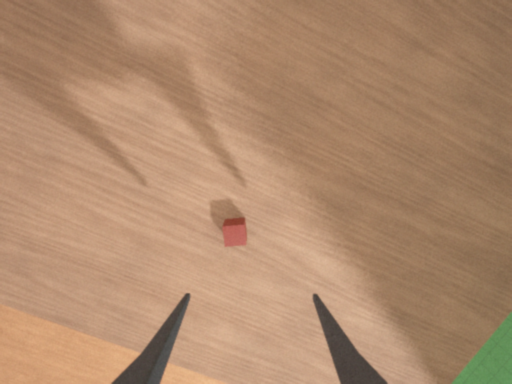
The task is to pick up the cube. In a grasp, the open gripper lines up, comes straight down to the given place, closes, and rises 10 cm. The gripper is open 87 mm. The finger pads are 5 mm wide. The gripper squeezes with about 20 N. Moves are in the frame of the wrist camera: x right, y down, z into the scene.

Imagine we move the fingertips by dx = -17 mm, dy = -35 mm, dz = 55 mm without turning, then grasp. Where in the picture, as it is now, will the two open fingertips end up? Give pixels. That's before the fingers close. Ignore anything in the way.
[189, 232] and [280, 232]

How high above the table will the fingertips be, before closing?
10 mm

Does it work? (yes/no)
yes
